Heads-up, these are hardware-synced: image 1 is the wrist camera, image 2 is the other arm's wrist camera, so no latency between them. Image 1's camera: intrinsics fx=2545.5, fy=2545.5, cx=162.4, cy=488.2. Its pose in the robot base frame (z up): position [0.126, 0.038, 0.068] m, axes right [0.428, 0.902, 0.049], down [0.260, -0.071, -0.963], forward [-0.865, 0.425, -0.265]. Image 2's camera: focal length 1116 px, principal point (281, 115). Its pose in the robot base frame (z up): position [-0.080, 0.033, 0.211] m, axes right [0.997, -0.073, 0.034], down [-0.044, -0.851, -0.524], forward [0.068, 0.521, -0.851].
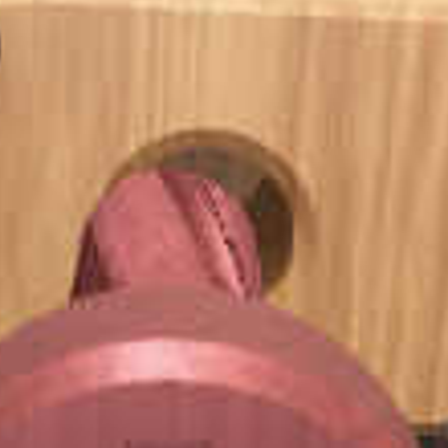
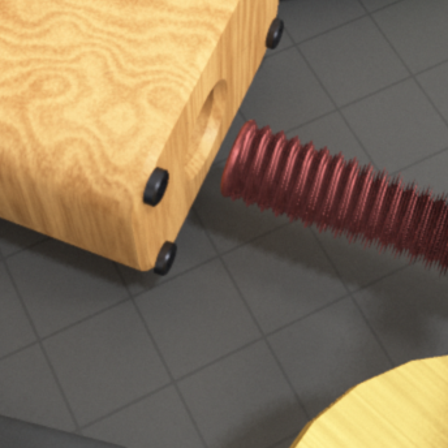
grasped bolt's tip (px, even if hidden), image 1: (167, 254)
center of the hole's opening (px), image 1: (204, 240)
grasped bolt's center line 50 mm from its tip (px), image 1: (167, 390)
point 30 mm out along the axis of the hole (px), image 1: (210, 304)
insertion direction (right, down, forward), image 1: [0.00, -0.26, 0.96]
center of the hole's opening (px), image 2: (206, 129)
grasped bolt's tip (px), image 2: (235, 157)
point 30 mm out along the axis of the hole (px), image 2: (354, 182)
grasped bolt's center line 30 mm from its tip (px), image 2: (386, 212)
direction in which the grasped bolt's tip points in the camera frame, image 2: [-0.93, -0.33, 0.15]
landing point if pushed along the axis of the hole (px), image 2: (199, 144)
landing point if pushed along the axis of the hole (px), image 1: (166, 240)
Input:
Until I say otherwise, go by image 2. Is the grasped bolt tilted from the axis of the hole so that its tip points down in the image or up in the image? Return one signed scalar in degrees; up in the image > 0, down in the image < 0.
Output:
0
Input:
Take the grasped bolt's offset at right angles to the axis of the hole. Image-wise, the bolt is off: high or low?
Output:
Low
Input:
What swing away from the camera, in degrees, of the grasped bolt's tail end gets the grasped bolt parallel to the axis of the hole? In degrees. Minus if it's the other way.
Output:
-1
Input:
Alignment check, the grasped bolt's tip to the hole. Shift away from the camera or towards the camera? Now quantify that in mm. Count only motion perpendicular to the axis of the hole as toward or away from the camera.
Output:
away, 1.5 mm
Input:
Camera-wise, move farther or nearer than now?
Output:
Farther
